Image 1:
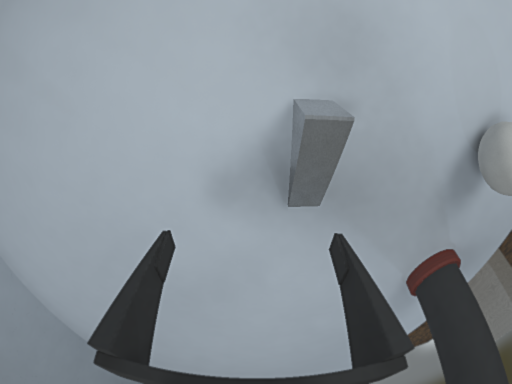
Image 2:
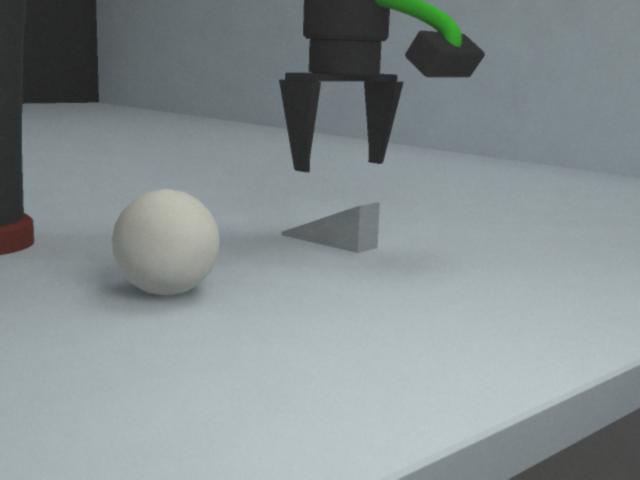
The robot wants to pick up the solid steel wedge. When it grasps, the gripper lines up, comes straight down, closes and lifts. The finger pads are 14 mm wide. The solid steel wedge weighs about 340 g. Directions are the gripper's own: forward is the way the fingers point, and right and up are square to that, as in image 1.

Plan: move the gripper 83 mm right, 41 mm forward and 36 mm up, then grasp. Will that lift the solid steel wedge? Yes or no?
No
